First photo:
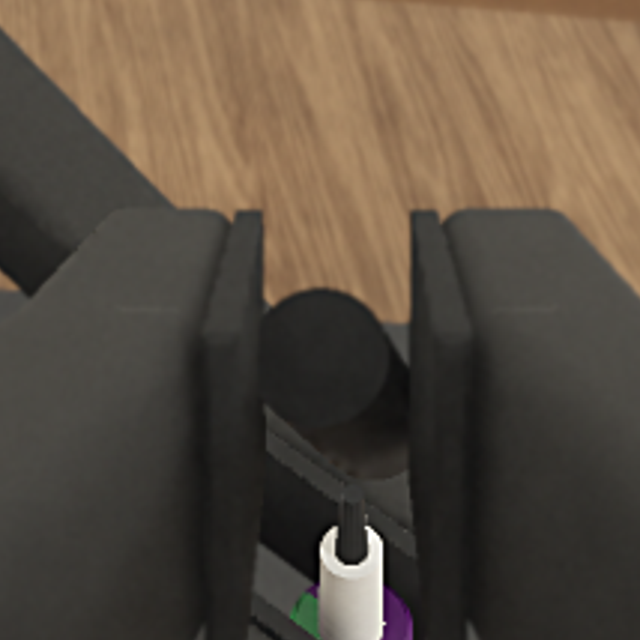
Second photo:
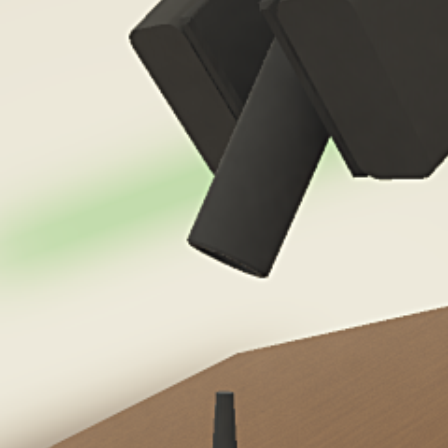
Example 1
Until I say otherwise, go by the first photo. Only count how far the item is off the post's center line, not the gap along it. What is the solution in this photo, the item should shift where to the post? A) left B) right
A
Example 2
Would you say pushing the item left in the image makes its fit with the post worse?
No
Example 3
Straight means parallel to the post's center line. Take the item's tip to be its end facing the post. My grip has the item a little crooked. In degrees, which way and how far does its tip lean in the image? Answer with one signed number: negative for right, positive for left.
-7.7°
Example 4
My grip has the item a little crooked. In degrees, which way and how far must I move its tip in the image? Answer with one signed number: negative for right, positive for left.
7.7°
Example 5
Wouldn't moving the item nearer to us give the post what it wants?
No
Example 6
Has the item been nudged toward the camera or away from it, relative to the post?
Toward it
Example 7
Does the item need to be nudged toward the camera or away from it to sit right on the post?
Away from it
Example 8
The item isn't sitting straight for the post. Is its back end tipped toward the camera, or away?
Toward
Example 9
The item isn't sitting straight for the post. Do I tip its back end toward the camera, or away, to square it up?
Away
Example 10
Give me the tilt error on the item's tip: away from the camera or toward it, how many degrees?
Away from the camera, 24.2°
